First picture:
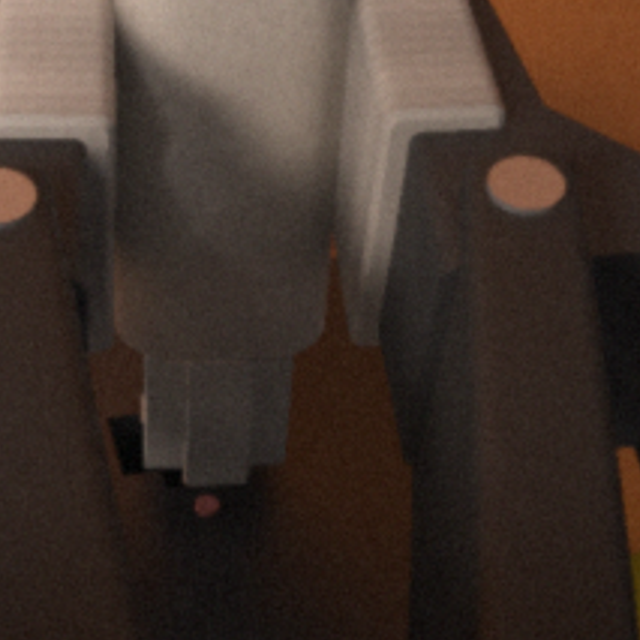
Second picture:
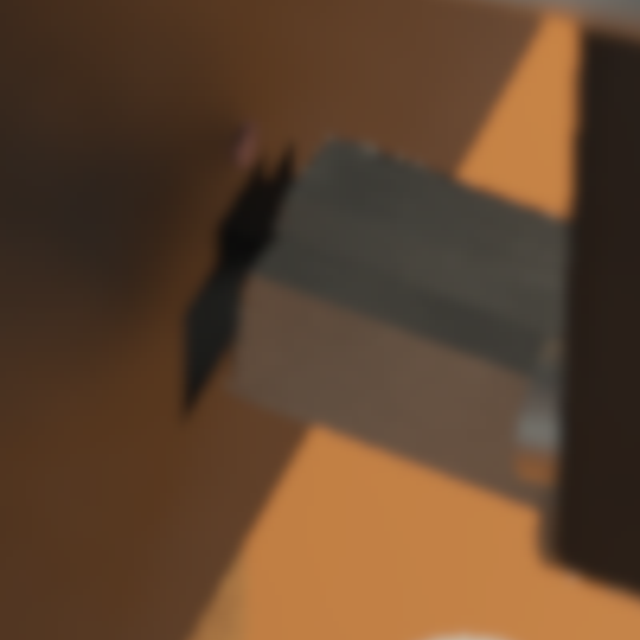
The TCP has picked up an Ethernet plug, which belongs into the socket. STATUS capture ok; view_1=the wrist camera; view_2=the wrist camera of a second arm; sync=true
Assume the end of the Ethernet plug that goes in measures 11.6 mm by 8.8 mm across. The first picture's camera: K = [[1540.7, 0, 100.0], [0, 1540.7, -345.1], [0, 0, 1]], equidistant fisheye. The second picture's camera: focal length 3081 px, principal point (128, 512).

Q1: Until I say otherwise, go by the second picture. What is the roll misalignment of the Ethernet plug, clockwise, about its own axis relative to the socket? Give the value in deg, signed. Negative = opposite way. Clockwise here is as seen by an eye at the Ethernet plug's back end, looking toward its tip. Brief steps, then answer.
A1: Across its tip, its midline runs from (274, 341) to (302, 183)
Matched to the socket, that would run from (282, 330) to (294, 193)
So it's rolled about 11° clockwise
Answer: 11
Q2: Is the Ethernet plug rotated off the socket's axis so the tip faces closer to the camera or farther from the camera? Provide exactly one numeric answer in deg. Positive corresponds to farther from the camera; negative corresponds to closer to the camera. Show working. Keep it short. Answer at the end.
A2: If it were straight, the Ethernet plug would be seen about 75° from end-on
It's seen about 76° from end-on
Its back end leans 76 - 75 = 1° farther from the camera, so its tip points closer to the camera
Answer: -1
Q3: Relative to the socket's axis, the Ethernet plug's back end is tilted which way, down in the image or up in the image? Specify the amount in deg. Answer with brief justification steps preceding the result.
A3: Tip at (288, 263)
10 mm back along its center line: (498, 341)
If it were straight, that would be at (500, 332)
The difference has a component of 10.1 px down in the image
At about 23.18 px/mm, that's 10.1 / 23.18 = 0.4 mm
Its back end leans asin(0.4 / 10) = 2° that way, so its tip points up in the image
Answer: Down, 2°
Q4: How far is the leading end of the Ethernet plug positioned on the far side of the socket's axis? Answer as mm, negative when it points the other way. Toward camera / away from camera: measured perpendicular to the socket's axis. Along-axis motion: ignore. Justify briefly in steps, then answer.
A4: The second picture: tip at (288, 263), socket at (238, 281)
The first picture: tip at (212, 441), socket at (183, 436)
Let g be the gap along the axis, d the offset away from the second picture's camera, and s the offset downward in the second picture
s ≈ -1.4 mm
In the second picture it looks 1.9 mm out along the axis: 0.96 g + 0.28 d = 1.9
In the first picture it looks 2.5 mm across the axis (right is positive): -0.83 d + 0.56 s = 2.5
Solving: g = 3.1 mm, d = -4.0 mm
Answer: -4.0
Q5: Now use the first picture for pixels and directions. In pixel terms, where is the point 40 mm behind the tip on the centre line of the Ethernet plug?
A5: (228, 47)
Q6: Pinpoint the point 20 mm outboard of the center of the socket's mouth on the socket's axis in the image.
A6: (186, 271)
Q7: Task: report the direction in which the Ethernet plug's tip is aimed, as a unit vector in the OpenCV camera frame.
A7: [0.01, 0.96, 0.27]
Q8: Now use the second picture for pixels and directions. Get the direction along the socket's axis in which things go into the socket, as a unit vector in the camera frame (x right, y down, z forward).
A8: [-0.90, -0.32, 0.29]
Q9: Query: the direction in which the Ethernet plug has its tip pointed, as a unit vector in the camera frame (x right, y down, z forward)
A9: [-0.90, -0.36, 0.26]
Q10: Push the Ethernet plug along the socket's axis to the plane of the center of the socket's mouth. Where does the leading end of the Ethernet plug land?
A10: (225, 243)
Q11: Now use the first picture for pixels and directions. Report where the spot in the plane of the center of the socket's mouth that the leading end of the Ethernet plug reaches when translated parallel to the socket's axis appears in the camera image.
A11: (211, 464)
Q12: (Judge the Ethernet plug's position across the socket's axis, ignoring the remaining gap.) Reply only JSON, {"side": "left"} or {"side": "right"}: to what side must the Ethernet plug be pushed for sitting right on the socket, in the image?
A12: {"side": "left"}
